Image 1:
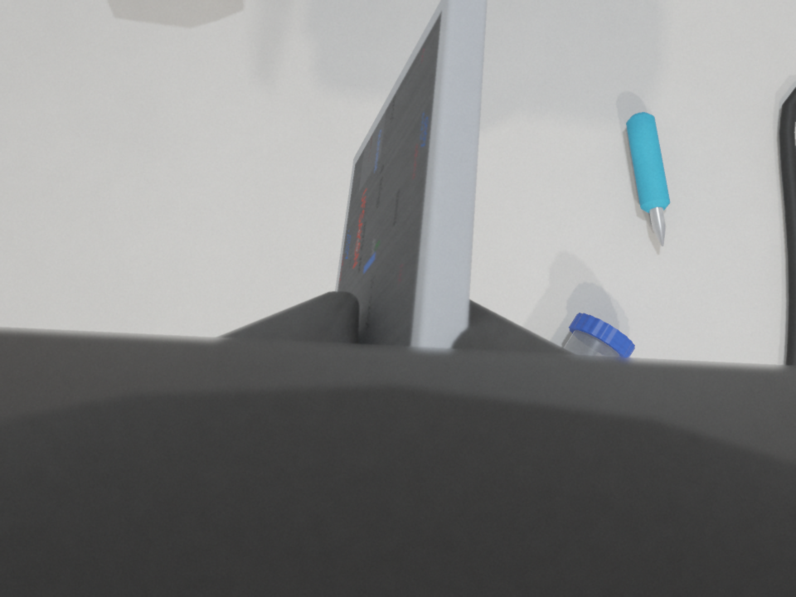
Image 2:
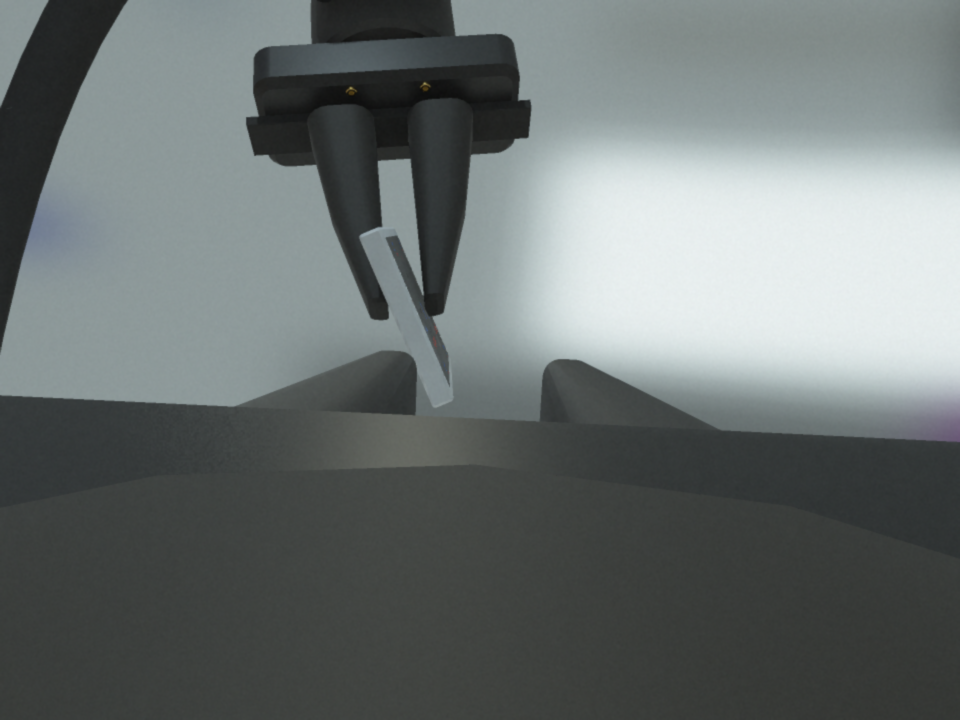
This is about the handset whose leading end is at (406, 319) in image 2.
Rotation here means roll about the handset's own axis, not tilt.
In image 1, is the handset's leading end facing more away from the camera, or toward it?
away
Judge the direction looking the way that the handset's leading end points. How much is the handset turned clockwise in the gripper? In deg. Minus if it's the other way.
19
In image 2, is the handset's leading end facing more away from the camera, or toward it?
toward
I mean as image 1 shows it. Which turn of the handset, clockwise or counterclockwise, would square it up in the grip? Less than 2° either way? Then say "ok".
counterclockwise
